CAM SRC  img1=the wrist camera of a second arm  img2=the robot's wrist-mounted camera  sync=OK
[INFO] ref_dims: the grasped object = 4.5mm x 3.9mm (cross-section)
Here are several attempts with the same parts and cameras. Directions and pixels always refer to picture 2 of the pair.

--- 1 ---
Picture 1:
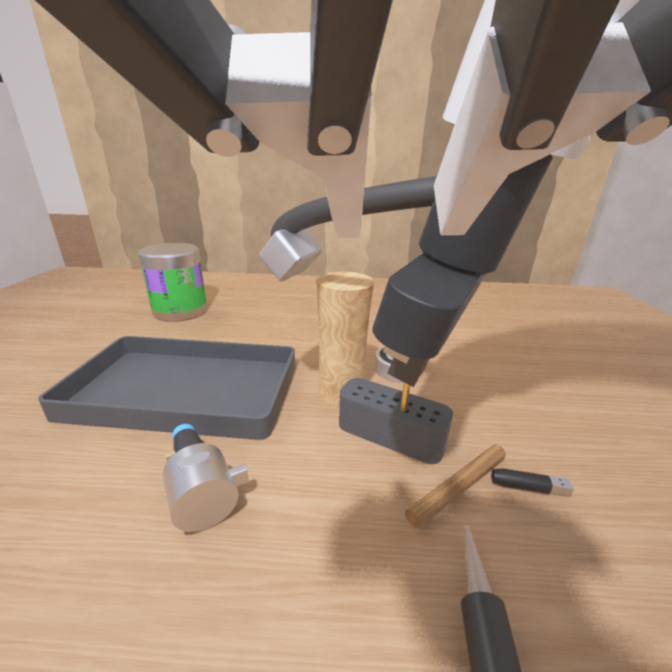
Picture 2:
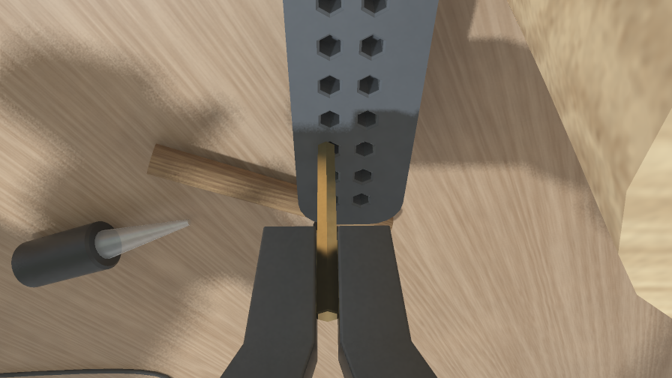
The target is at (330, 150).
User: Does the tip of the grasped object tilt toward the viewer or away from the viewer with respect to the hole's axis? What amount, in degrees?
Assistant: 0 deg
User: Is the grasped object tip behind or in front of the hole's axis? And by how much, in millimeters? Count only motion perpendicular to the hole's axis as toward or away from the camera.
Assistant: 1.1 mm in front
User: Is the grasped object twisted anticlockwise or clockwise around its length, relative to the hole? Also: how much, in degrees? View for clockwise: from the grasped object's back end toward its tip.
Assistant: 0 deg
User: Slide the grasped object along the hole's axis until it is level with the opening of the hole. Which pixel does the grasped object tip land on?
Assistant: (326, 147)

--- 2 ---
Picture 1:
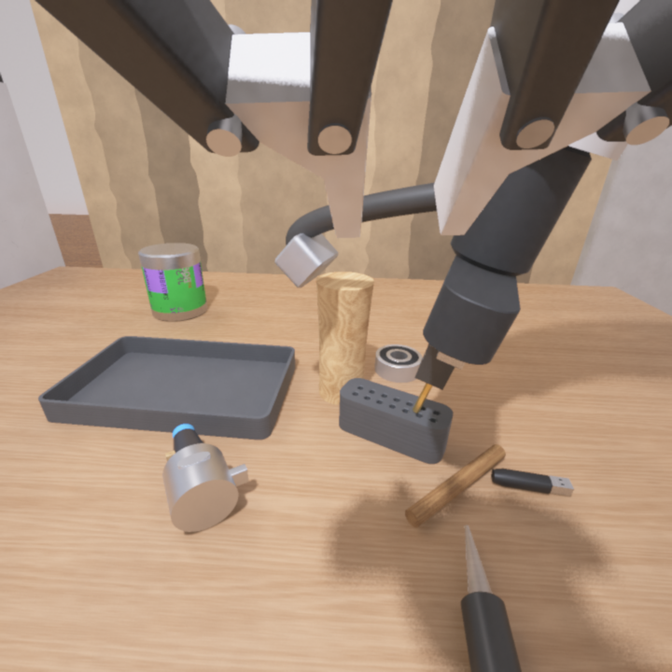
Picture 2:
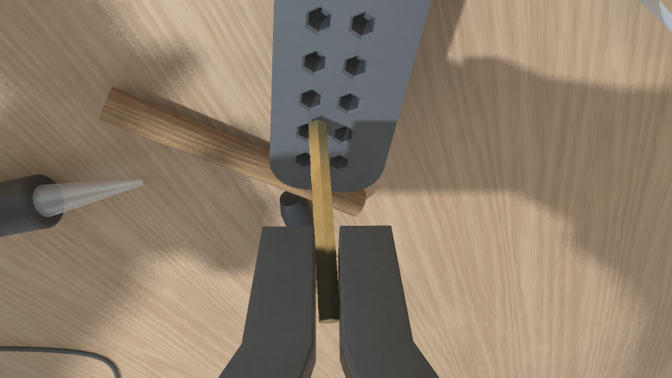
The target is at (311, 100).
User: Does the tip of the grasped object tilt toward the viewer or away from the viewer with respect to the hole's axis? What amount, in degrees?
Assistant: 15 deg toward
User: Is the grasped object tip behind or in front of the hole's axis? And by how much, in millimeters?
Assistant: 6.2 mm behind
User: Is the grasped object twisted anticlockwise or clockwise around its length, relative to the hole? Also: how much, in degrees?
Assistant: 4 deg anticlockwise
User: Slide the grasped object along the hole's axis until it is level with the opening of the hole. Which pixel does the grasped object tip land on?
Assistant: (317, 122)

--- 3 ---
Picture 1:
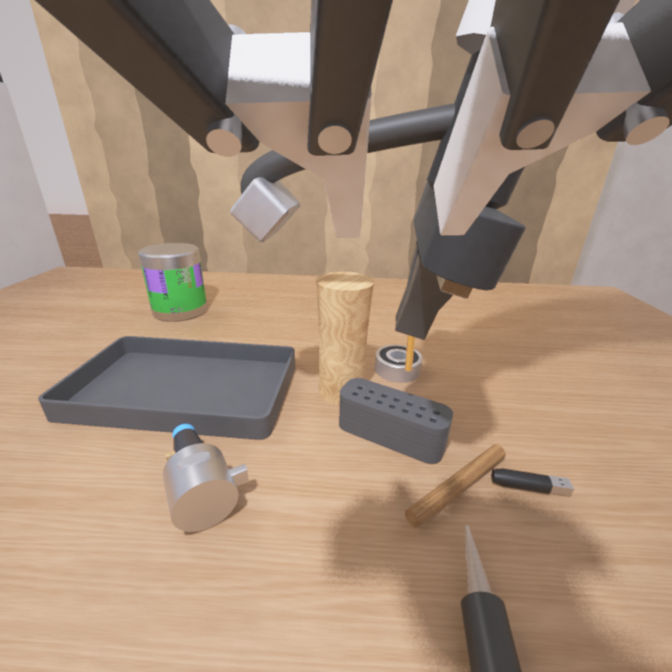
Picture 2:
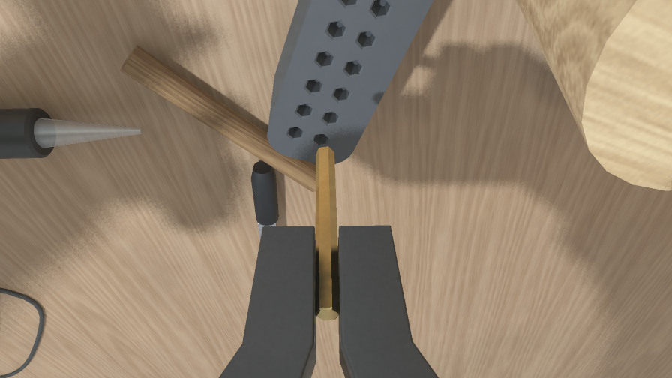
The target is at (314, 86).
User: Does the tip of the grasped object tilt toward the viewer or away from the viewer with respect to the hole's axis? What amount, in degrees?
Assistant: 2 deg away
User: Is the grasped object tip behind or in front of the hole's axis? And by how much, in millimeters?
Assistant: 1.5 mm in front
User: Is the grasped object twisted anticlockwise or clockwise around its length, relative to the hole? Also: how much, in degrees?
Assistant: 1 deg clockwise
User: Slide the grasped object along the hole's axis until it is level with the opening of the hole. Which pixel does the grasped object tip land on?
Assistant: (324, 82)

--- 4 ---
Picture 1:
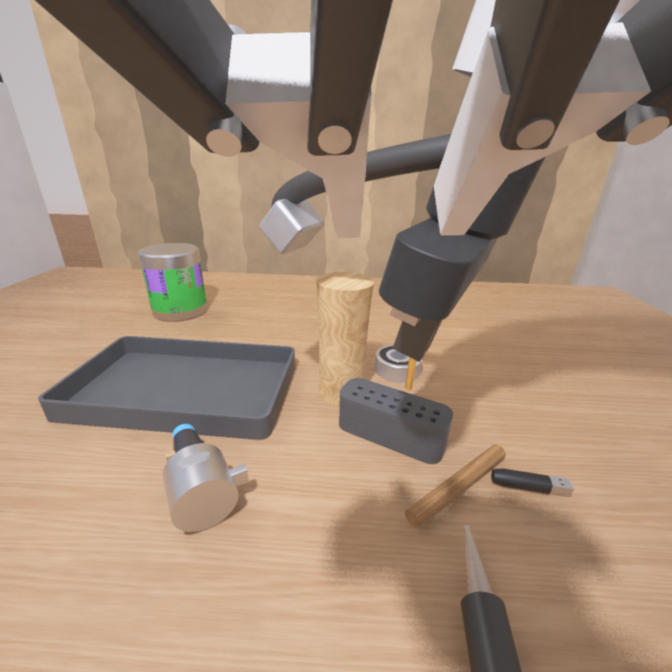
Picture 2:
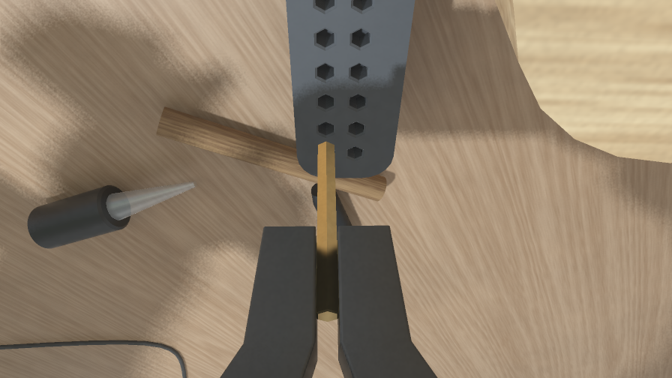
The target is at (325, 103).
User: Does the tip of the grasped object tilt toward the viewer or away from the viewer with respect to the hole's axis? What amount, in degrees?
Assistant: 0 deg
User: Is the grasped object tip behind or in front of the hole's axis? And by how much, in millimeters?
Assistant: 0.0 mm
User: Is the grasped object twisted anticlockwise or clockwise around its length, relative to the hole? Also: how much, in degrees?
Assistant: 0 deg
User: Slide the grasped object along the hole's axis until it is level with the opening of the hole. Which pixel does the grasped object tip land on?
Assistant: (325, 103)

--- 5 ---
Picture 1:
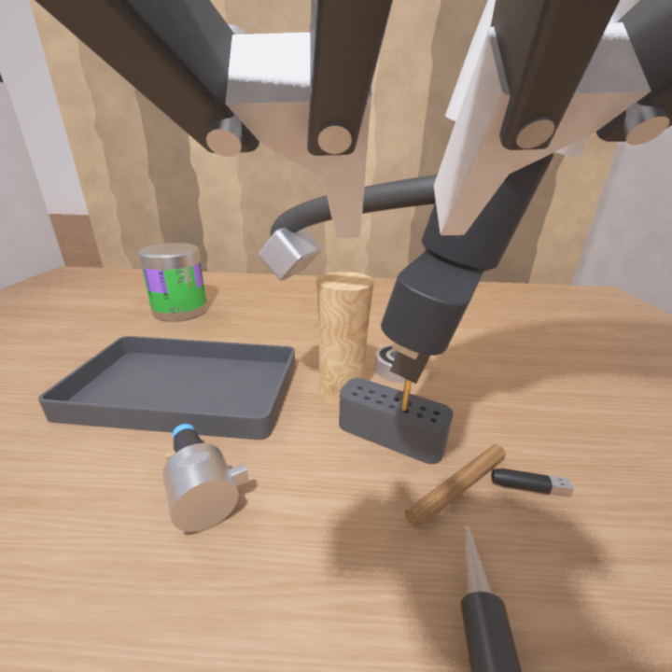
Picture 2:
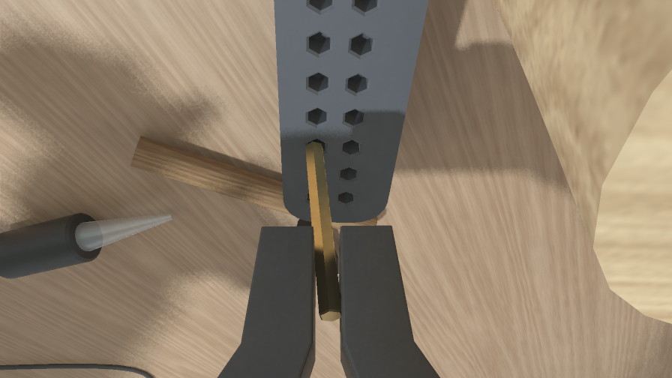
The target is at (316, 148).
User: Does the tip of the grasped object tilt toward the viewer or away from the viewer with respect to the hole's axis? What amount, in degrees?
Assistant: 0 deg
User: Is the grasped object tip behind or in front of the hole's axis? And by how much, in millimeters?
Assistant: 1.0 mm in front
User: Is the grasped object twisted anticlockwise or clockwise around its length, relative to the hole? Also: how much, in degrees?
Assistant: 11 deg anticlockwise
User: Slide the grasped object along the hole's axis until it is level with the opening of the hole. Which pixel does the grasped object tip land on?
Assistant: (314, 144)
